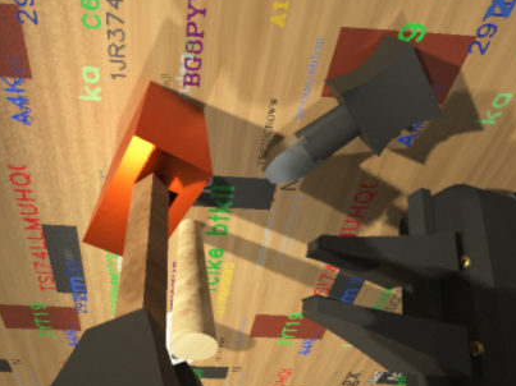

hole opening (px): (161, 198)
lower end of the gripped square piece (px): (151, 187)
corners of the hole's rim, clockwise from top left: (154, 182), (179, 193), (166, 212), (143, 202)
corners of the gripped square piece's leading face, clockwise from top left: (132, 185), (152, 173), (169, 189), (149, 200)
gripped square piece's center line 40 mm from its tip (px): (143, 290)
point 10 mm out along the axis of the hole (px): (159, 215)
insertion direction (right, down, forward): [0.00, -0.58, 0.81]

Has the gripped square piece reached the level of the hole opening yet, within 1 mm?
yes
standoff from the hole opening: 0.9 mm
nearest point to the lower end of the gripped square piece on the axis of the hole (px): (160, 199)
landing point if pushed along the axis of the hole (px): (151, 186)

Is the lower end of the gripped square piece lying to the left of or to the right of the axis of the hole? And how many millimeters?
left, 3.7 mm

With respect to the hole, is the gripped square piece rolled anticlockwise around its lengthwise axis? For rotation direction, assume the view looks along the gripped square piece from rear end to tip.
no

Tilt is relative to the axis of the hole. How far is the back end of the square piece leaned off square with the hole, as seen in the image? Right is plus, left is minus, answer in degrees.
2°

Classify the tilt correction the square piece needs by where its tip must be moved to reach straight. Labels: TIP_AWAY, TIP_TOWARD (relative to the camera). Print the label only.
TIP_AWAY

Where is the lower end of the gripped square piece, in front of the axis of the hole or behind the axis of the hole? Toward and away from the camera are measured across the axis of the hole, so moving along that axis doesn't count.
in front

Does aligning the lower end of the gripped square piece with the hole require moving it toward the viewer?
no
